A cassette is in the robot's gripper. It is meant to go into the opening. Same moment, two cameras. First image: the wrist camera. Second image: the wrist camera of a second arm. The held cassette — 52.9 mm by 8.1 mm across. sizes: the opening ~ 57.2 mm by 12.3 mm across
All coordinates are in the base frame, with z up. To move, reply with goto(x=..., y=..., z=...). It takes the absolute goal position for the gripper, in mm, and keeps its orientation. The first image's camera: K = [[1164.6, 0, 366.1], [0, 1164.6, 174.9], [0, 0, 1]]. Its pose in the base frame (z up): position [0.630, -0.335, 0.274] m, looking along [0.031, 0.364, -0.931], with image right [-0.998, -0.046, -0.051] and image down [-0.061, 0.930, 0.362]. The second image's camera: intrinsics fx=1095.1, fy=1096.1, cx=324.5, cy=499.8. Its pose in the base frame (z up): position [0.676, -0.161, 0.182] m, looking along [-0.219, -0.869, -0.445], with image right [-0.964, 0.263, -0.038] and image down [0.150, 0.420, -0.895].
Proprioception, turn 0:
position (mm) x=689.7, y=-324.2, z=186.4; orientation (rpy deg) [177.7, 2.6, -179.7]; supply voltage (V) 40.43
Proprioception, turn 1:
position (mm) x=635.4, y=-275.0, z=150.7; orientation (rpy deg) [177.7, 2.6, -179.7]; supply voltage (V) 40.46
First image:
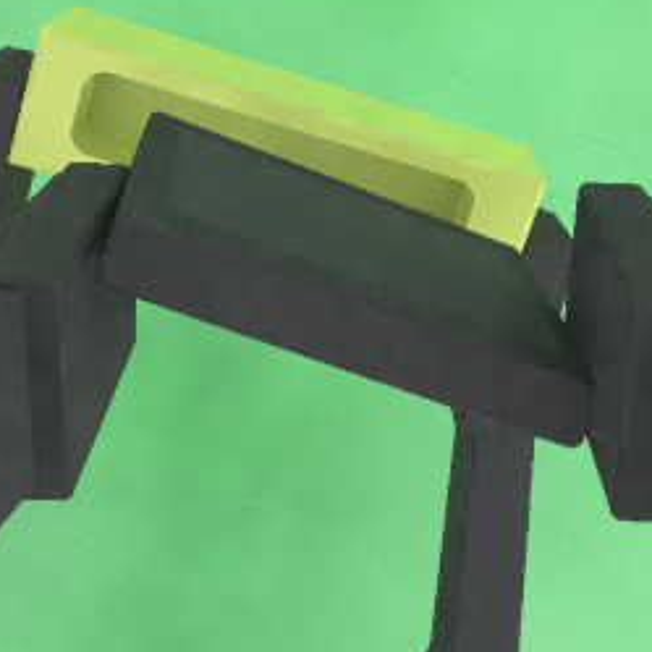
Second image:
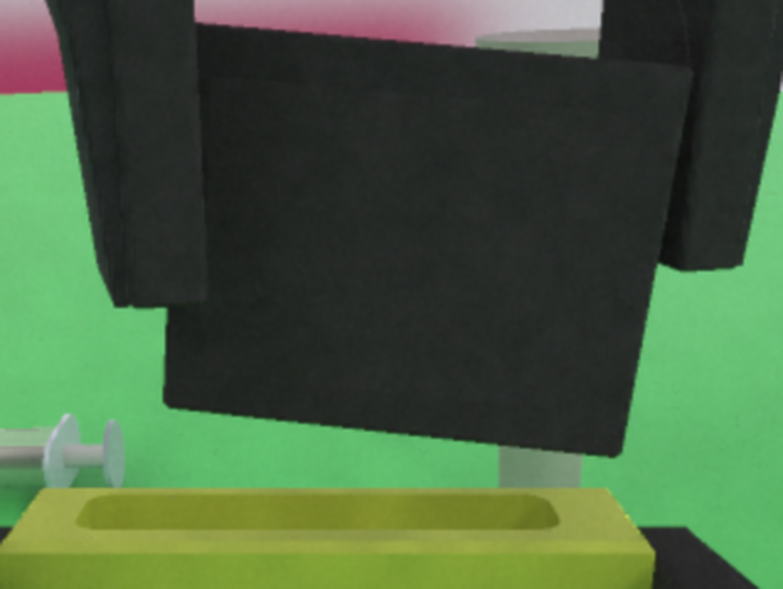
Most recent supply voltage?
40.46 V

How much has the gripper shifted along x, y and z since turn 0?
x=-54.3, y=49.2, z=-35.7

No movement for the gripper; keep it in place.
goto(x=635.4, y=-275.0, z=150.7)

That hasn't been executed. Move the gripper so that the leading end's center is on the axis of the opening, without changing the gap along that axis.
goto(x=643.5, y=-277.2, z=151.0)
